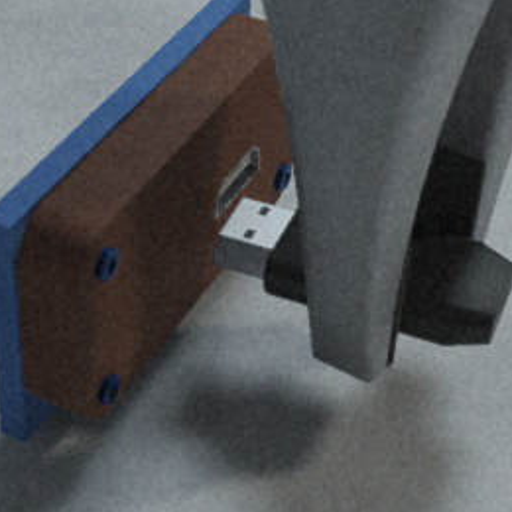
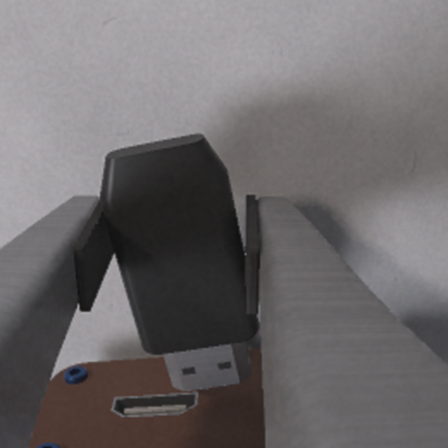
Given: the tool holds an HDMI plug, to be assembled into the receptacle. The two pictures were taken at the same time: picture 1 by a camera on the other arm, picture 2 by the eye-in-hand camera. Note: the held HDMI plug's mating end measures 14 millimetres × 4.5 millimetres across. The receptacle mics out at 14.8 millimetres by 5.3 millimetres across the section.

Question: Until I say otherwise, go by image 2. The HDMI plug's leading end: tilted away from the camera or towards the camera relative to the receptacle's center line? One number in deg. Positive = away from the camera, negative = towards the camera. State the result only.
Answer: -1
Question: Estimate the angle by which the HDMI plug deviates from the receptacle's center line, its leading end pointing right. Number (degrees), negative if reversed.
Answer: +4
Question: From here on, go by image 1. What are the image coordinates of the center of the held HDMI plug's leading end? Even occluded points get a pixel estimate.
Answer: (229, 226)
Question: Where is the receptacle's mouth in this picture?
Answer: (238, 178)
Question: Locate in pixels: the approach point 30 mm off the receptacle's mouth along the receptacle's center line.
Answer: (415, 236)
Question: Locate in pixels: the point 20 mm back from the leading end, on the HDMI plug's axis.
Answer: (354, 262)
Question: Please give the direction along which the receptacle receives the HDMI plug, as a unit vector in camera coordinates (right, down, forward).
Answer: [-0.89, -0.31, 0.34]
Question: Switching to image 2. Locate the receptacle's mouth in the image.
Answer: (154, 405)
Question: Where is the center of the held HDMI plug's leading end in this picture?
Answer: (212, 380)
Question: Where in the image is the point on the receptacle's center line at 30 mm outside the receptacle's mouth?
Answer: (122, 253)
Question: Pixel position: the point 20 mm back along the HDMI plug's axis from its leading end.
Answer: (186, 280)
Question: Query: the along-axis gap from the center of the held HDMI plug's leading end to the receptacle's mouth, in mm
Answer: 4.0
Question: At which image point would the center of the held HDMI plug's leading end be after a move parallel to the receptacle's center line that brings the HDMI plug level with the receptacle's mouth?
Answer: (215, 399)
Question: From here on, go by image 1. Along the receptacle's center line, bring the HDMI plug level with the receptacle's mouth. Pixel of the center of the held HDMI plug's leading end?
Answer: (206, 218)
